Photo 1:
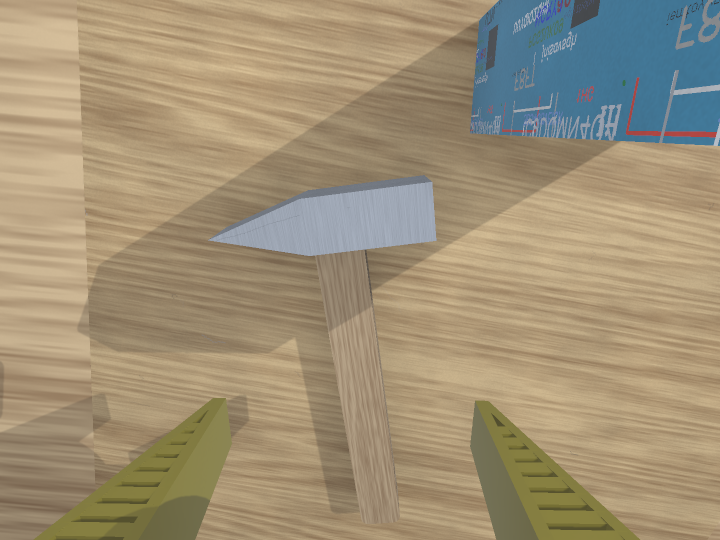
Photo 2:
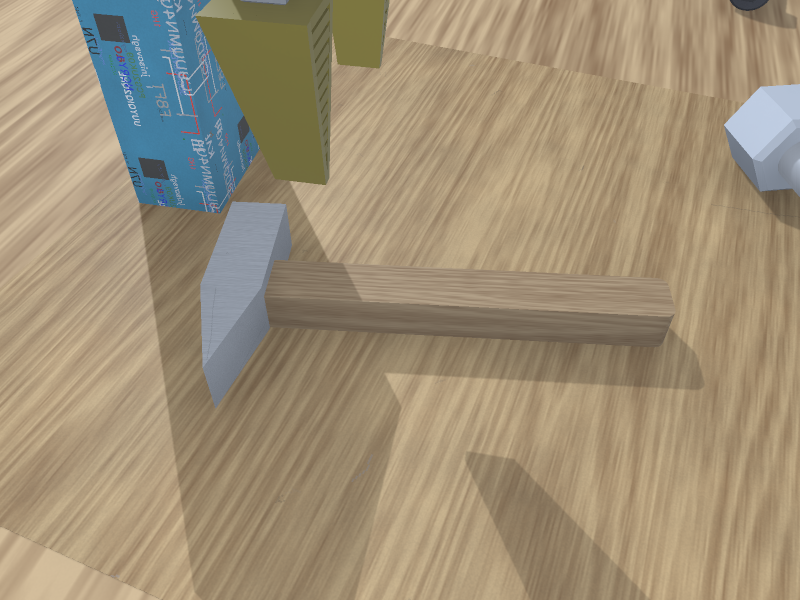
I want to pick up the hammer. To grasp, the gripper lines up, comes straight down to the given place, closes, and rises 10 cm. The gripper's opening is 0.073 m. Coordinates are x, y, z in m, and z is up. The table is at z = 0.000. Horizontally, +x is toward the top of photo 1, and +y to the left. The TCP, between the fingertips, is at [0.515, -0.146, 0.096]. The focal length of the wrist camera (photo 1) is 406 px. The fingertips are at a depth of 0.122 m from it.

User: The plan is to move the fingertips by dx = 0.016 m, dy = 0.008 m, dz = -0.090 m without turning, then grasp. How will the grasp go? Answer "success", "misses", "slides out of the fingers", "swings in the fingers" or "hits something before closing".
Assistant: success
